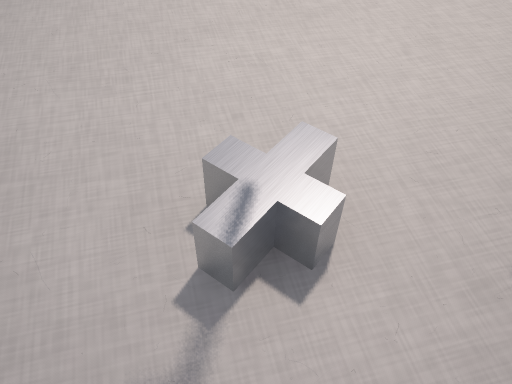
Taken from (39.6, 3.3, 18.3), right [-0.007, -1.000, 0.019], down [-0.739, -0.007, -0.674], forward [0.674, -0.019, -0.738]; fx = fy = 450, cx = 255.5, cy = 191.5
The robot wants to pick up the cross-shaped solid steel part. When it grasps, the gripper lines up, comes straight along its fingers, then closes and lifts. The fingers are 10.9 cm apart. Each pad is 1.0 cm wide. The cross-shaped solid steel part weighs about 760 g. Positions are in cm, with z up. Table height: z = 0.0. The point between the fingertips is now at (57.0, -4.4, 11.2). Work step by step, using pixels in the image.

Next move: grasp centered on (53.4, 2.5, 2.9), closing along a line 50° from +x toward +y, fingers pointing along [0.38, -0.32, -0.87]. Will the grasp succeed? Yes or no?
Open fingertips: (182, 142) and (368, 259)
Their height above the table: 2.9 cm
Way in: clear.
The fingers overlap it by 0.9 cm from their tips.
Width at the pads: 6.6 cm
Once gripped, the pads press on it head-on.
Weight: about 760 g
Center of mass: (270, 200)
The pads can hold that.
Answer: Yes
